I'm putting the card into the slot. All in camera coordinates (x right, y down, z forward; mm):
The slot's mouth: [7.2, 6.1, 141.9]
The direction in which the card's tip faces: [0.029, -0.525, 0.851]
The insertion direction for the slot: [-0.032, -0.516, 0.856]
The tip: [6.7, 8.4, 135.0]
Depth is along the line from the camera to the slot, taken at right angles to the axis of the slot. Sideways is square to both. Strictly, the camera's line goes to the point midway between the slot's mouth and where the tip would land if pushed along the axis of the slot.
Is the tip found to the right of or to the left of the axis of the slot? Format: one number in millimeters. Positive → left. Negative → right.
0
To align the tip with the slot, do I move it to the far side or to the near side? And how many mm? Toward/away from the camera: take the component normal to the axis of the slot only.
2 mm to the far side
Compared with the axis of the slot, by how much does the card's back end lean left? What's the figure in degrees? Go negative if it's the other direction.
3.5
